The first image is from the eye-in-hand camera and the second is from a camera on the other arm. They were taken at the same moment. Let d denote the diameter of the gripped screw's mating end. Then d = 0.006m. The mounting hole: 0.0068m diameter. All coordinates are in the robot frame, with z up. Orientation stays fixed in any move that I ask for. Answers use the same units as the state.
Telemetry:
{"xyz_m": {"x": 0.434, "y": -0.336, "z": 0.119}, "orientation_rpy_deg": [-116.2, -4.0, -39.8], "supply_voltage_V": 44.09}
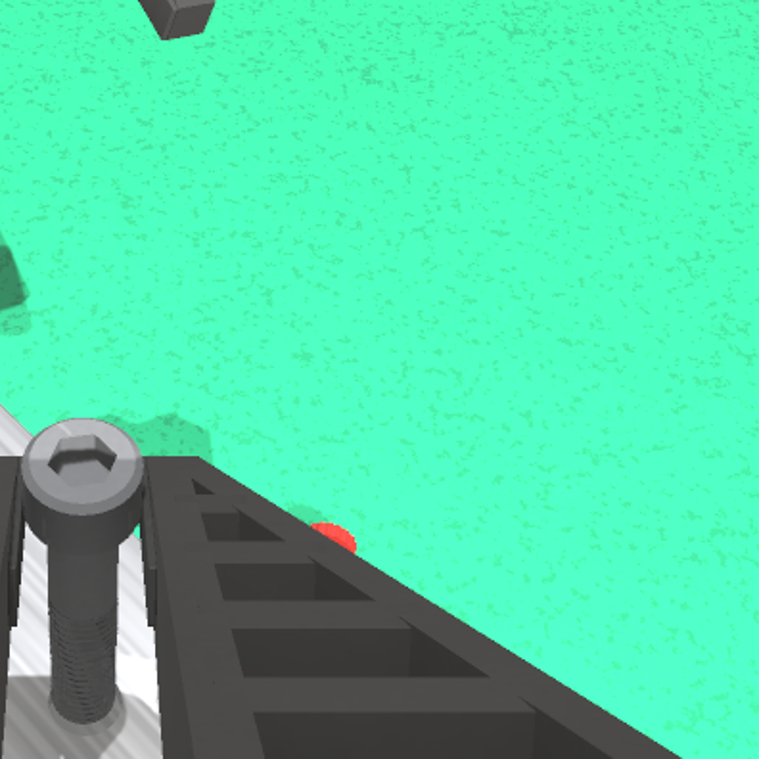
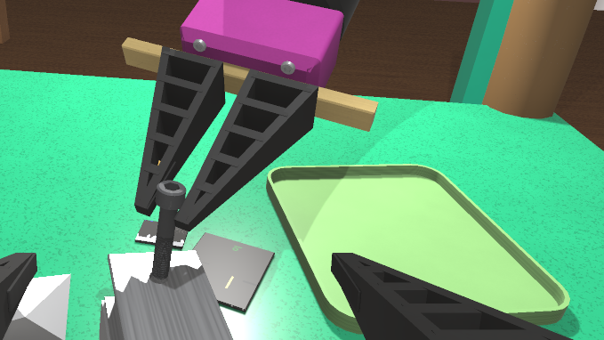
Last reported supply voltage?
44.09 V

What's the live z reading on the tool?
0.119 m
